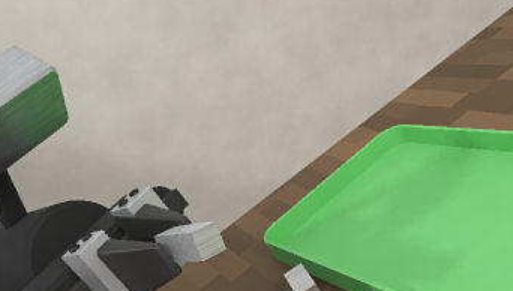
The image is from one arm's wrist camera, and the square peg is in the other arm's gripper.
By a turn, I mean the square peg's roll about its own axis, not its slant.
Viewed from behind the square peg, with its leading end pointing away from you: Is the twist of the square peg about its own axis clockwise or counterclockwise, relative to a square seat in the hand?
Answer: Counterclockwise
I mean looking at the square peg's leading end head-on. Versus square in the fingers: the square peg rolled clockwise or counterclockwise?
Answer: Clockwise
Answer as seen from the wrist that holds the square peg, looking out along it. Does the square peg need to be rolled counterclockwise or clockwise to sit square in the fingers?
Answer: Clockwise
